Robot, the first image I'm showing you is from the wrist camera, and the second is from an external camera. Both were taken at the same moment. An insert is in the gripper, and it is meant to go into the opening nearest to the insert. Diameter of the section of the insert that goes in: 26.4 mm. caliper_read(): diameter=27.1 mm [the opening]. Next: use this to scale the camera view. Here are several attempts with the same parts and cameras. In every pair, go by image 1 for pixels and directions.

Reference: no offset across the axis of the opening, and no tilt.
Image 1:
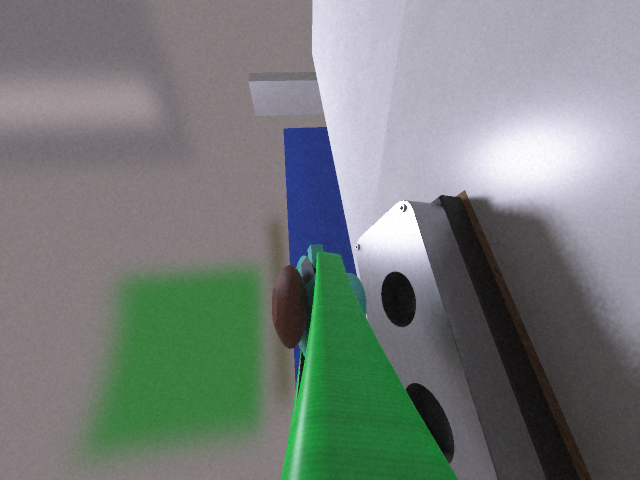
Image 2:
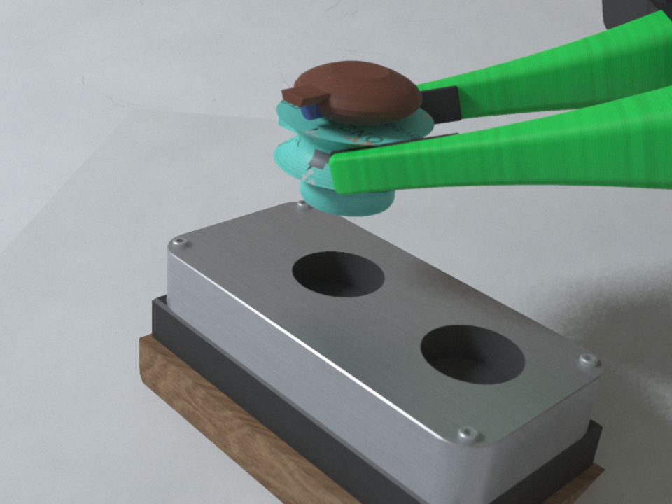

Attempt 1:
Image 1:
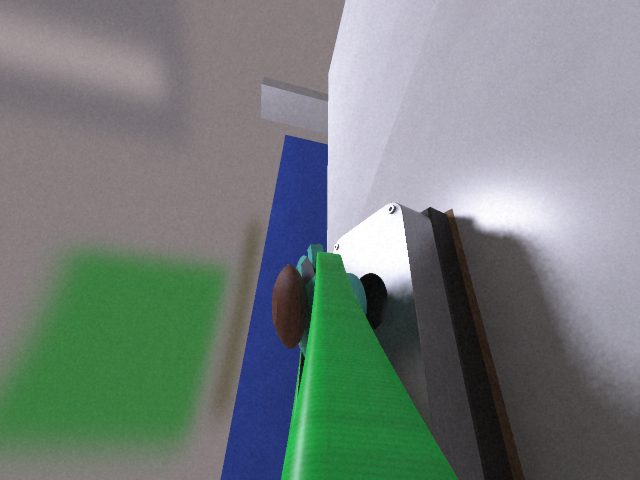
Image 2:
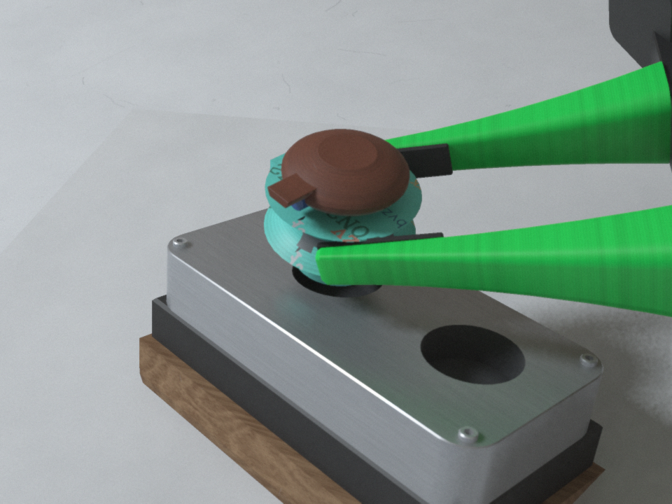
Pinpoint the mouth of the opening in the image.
(367, 301)

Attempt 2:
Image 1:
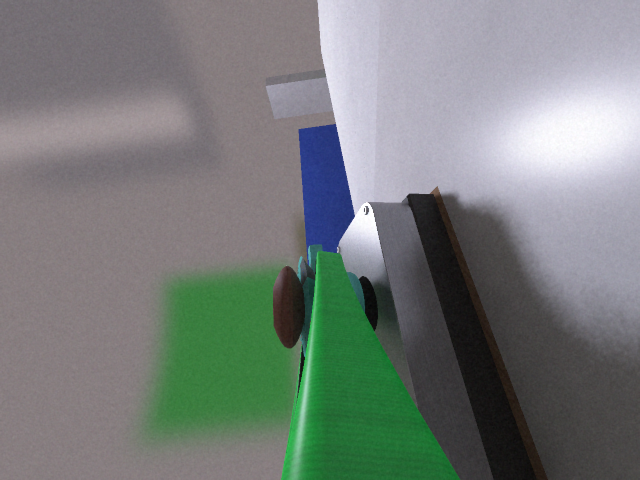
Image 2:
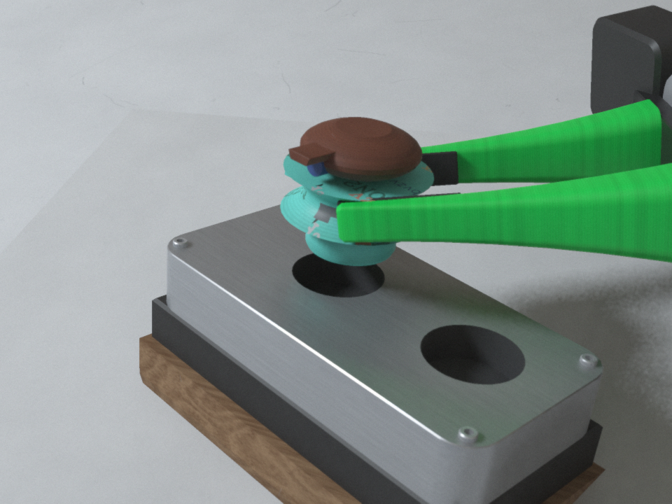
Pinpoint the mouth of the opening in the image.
(365, 304)

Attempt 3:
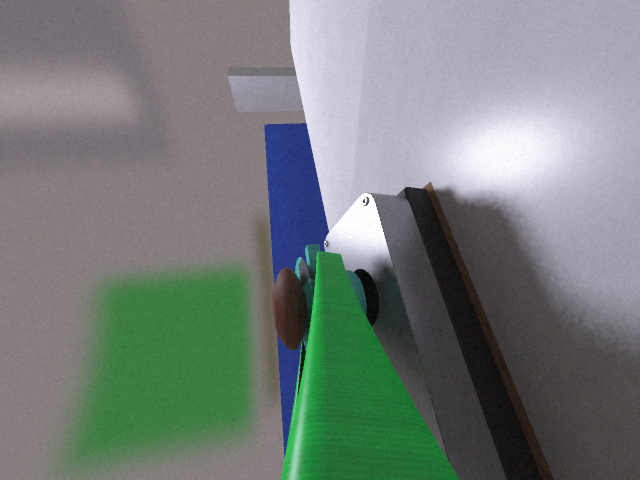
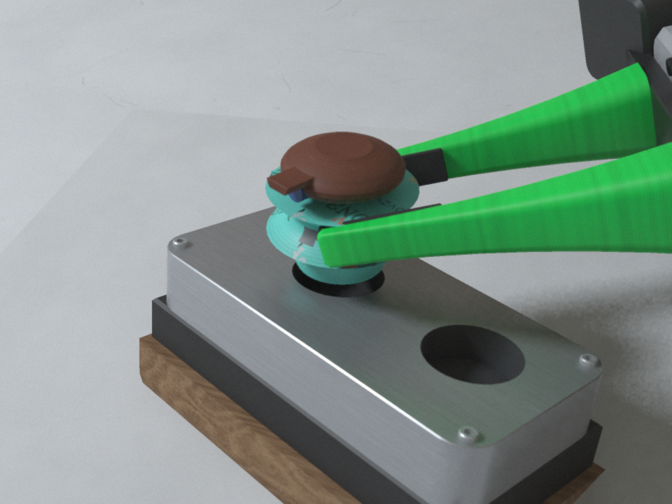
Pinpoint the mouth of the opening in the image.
(361, 297)
